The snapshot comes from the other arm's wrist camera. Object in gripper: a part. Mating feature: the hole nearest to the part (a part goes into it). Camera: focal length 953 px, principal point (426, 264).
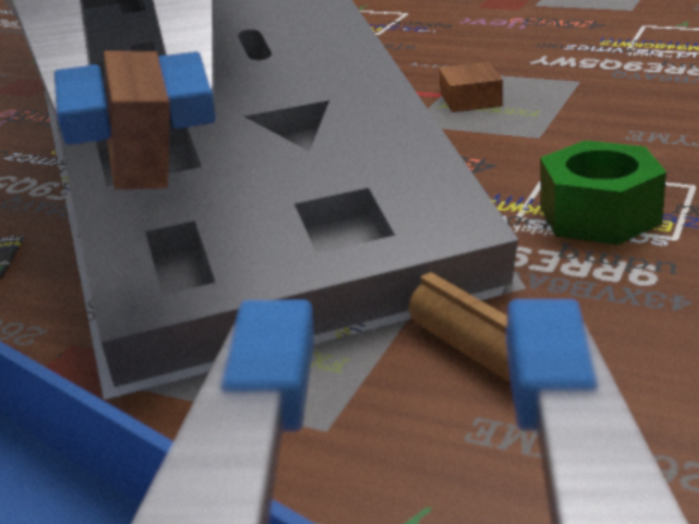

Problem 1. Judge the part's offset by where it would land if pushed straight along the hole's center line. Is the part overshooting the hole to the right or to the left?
left
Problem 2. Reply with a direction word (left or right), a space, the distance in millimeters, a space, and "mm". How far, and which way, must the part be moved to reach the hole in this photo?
right 5.2 mm
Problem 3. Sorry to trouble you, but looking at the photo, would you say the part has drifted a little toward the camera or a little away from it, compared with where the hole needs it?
toward
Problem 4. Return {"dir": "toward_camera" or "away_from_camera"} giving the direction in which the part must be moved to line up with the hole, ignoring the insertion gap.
{"dir": "away_from_camera"}
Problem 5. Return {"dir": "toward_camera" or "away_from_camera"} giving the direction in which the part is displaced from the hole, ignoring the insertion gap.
{"dir": "toward_camera"}
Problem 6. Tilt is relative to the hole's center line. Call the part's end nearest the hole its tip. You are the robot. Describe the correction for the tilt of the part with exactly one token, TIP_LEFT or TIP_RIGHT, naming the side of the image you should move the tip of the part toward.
TIP_RIGHT
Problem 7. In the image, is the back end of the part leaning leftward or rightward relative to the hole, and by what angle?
Rightward, 9.5°
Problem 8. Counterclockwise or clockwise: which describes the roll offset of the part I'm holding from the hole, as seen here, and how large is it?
Clockwise, 3.6°.
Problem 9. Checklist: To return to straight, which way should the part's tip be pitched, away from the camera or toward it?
The tip should be pitched 3.7° away from the camera.
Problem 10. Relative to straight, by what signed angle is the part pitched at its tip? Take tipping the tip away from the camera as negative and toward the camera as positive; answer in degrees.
+3.7°
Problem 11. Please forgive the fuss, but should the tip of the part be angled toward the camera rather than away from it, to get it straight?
No
